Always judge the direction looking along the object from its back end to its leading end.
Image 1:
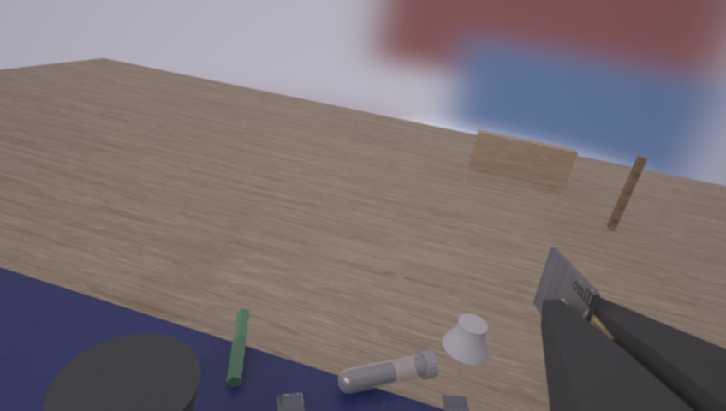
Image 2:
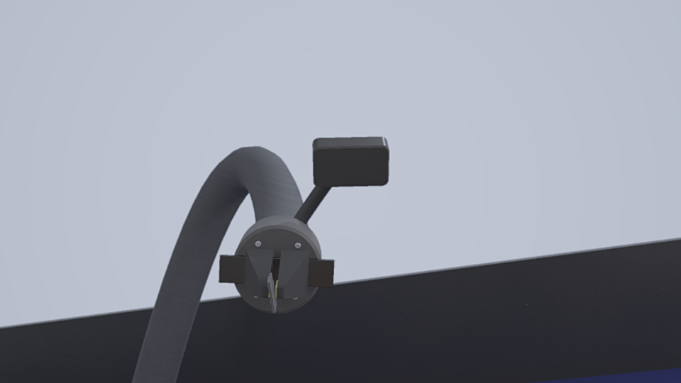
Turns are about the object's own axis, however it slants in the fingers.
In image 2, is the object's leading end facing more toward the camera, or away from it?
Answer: Toward
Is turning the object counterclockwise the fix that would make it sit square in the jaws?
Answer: Yes
